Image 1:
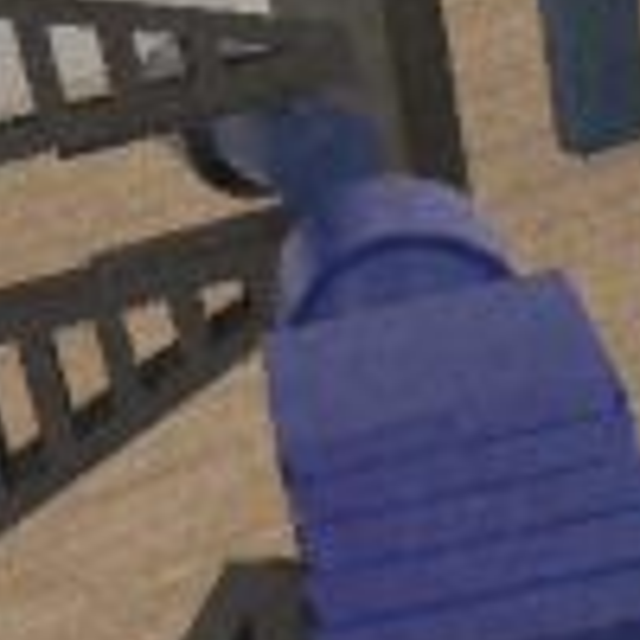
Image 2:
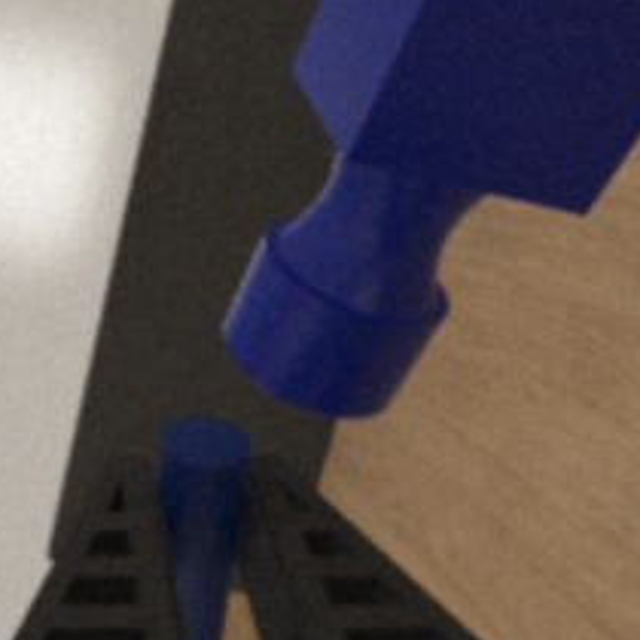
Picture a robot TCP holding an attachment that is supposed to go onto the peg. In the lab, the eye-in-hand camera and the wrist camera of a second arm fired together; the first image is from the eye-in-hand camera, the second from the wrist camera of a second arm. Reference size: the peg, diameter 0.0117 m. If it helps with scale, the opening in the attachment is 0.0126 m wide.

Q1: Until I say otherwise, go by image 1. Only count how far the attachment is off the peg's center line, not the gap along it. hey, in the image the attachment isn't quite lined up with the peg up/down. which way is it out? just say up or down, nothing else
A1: down

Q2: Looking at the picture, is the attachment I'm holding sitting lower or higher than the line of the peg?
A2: lower

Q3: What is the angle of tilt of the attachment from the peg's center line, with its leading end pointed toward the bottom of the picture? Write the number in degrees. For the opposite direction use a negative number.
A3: -15

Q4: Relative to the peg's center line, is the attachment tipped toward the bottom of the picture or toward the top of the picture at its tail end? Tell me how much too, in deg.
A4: Down, 15 degrees

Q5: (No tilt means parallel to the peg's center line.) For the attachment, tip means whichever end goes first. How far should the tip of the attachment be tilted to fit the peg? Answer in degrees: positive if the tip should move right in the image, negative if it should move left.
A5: -4°

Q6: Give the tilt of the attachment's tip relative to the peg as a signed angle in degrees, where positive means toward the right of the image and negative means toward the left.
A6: +4°

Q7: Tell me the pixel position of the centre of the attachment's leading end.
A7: (391, 287)

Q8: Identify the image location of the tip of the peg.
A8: (324, 159)

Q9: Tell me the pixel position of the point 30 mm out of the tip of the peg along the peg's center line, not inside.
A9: (383, 188)

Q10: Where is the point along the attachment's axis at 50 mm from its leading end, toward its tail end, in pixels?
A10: (477, 567)

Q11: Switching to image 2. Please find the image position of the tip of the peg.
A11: (206, 440)

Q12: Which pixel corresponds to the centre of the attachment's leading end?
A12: (307, 359)

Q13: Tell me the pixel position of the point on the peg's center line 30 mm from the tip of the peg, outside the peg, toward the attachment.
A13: (230, 228)

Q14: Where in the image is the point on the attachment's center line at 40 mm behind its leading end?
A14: (468, 58)

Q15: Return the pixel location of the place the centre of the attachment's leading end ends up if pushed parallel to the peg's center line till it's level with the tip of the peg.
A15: (294, 432)

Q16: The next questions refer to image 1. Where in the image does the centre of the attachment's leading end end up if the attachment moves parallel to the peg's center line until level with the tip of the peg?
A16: (368, 270)
